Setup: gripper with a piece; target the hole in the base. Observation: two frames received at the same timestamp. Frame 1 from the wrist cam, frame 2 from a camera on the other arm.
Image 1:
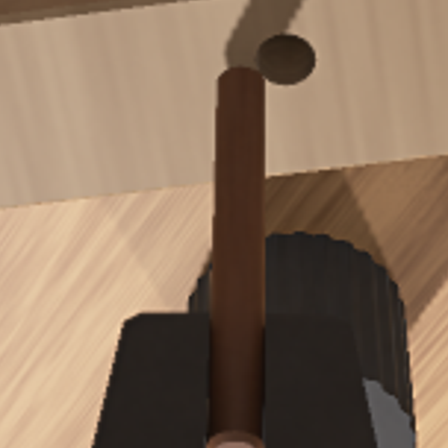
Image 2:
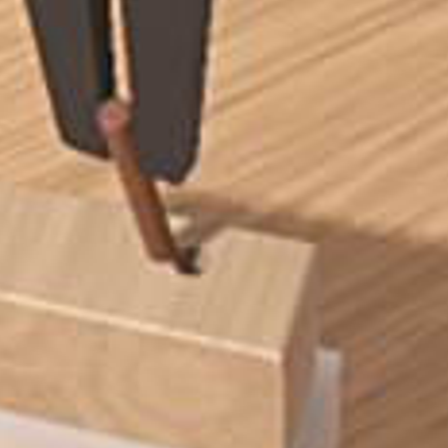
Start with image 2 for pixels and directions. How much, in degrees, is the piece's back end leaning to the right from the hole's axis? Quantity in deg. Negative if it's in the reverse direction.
-7

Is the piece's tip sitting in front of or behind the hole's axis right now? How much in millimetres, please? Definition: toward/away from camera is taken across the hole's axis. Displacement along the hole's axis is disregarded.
behind, 0.9 mm

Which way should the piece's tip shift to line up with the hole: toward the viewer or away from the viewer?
toward

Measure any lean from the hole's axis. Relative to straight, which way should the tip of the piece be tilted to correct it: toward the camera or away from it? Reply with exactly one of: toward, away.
toward

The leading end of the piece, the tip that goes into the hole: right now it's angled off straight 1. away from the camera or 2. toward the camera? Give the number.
1

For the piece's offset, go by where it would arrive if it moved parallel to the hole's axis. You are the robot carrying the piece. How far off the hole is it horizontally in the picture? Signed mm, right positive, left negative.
-3.9 mm

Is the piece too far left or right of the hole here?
left
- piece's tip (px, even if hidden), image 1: [241, 79]
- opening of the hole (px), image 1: [285, 59]
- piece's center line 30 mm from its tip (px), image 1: [236, 356]
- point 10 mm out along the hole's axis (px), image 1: [286, 121]
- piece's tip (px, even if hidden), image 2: [162, 251]
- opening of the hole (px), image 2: [191, 261]
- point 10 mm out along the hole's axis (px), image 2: [189, 214]
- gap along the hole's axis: 1.5 mm
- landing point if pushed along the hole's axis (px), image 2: [162, 258]
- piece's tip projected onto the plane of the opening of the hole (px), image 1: [241, 70]

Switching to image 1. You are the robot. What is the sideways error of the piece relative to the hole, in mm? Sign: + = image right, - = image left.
-3.8 mm

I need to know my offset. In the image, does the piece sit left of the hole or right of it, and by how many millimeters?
Left of it, 3.8 mm
